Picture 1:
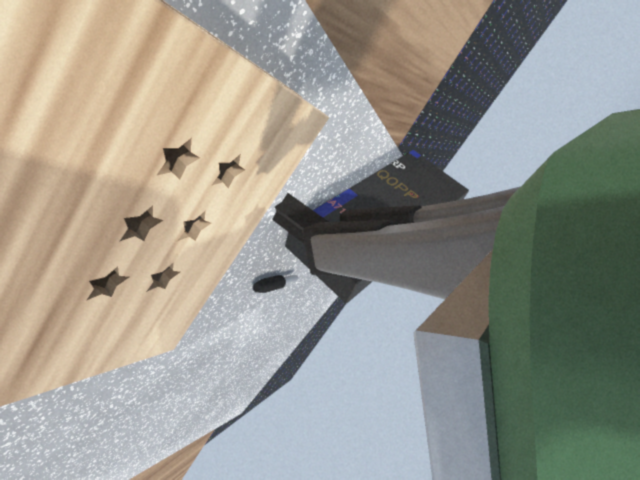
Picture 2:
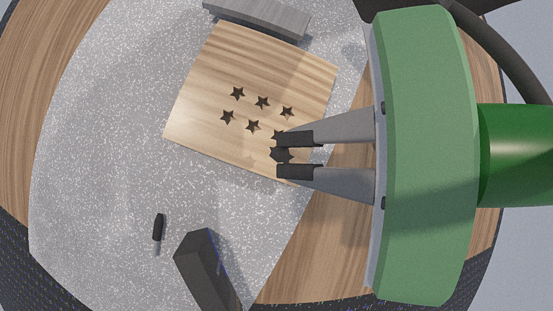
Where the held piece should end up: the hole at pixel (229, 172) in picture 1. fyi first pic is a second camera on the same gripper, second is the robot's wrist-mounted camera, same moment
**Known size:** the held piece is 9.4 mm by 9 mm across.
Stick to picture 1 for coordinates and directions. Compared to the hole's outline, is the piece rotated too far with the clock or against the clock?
against
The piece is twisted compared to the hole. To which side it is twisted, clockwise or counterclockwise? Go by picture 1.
Counterclockwise
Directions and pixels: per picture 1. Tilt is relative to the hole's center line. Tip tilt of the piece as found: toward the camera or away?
As found, the tip is tilted 5° toward the camera.
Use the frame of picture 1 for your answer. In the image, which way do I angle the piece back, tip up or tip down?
Tip up
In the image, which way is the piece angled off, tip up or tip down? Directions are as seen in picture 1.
Tip down
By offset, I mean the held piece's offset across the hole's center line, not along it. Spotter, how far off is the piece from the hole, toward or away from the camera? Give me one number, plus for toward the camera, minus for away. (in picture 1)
-11.5 mm
